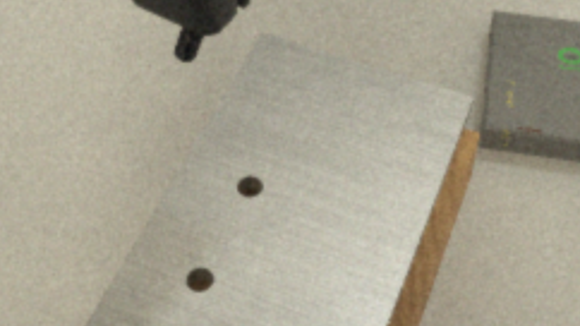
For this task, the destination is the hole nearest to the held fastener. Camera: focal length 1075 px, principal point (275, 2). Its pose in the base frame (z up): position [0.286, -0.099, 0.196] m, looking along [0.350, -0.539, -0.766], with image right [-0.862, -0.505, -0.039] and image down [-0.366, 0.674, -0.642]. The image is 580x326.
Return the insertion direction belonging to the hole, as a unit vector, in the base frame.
[-0.01, 0.10, -0.99]
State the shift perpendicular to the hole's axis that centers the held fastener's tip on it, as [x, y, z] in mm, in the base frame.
[0.7, 0.1, 0.0]
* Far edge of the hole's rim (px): (198, 267)
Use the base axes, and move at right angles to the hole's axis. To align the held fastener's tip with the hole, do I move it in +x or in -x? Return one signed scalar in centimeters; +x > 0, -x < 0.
0.1
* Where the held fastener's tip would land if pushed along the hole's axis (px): (203, 280)
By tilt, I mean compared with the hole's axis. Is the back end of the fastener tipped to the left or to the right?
right
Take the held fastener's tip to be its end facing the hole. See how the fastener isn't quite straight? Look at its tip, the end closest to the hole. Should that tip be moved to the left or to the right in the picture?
Right
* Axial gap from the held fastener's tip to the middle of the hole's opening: 5.4 cm
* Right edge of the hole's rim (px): (213, 277)
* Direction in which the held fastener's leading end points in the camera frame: [-0.29, 0.68, 0.68]
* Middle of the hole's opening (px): (199, 279)
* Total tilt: 17°
